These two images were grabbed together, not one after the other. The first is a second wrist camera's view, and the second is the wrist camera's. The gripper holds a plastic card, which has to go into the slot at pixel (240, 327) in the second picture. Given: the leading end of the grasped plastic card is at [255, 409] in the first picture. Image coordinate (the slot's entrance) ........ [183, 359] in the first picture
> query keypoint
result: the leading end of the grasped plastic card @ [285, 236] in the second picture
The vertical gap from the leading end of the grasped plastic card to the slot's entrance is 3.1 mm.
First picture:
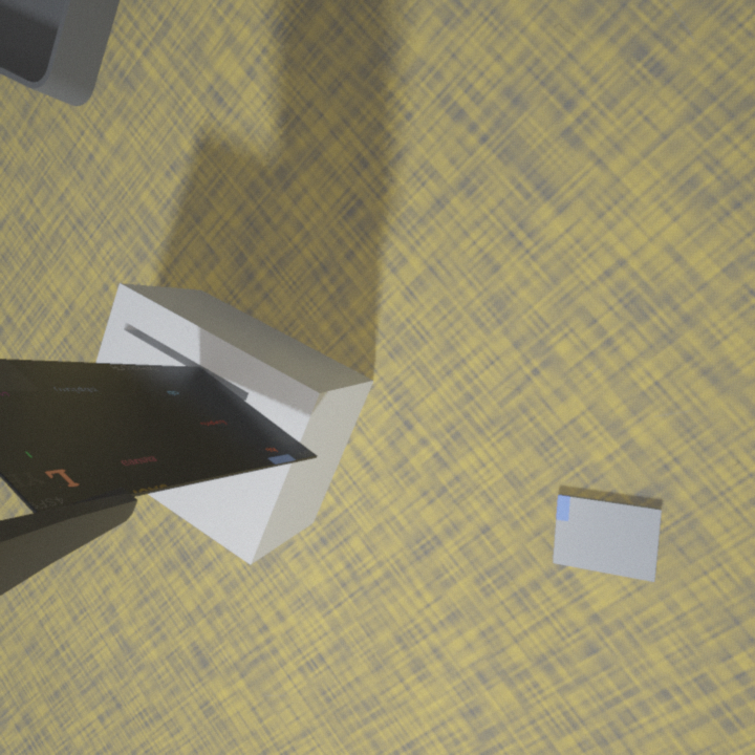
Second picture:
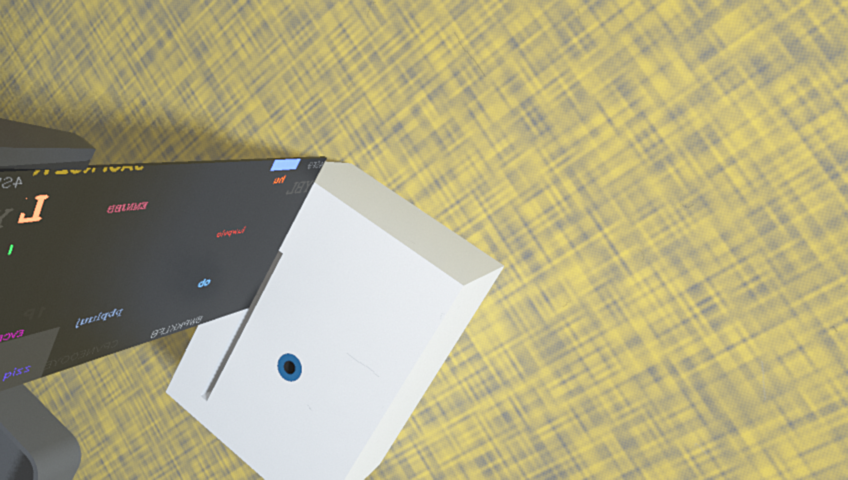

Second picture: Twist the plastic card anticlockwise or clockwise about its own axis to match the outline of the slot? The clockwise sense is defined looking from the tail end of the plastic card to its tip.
anticlockwise
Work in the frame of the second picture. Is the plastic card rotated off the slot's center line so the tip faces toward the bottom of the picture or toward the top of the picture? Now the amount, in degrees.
2 deg up
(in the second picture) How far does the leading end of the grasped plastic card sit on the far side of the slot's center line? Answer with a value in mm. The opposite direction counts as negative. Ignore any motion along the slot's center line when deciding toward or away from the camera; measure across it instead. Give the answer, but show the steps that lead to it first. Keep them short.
The second picture: tip at [285, 236], slot at [240, 327]
The first picture: tip at [255, 409], slot at [183, 359]
Let g be the gap along the axis, d the offset away from the second picture's camera, and s the offset downward in the second picture
s ≈ -22.9 mm
In the second picture it looks -19.1 mm out along the axis: 0.63 g + 0.77 d + 0.07 s = -19.1
In the first picture it looks 17.7 mm across the axis (down is positive): -0.96 d + 0.29 s = 17.7
Solving: g = 3.2 mm, d = -25.4 mm
Answer: -25.4
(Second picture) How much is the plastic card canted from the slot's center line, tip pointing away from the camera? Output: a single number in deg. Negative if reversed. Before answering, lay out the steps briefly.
Tip at [285, 236]
50 mm back along its center line: [134, 267]
If it were straight, that would be at [151, 254]
The difference has a component of 20.8 px further from the camera
At about 3.61 px/mm, that's 20.8 / 3.61 = 5.8 mm
Its tail end leans asin(5.8 / 50) = 7° that way, so its tip points nearer to the camera
Answer: -7
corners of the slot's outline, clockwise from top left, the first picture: [125, 322], [248, 393], [246, 401], [123, 329]
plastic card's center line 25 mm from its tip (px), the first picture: [198, 413]
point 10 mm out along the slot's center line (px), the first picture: [162, 361]
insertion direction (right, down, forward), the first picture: [0.36, -0.08, 0.93]
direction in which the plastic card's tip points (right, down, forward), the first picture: [0.43, 0.02, 0.90]
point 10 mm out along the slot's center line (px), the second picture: [218, 334]
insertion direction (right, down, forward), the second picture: [0.36, -0.08, 0.93]
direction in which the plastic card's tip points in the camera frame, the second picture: [0.45, -0.14, 0.88]
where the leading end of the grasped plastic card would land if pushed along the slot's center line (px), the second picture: [291, 235]
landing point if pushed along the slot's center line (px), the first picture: [260, 408]
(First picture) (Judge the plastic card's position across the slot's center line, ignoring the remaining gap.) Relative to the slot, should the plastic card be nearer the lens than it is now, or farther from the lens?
Farther
